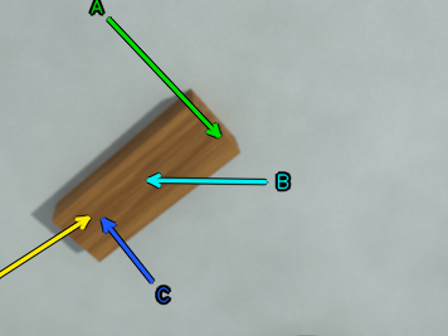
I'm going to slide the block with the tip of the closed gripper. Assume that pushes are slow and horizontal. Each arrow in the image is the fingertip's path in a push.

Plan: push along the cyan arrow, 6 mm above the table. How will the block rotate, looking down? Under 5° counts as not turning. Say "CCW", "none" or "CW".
CCW
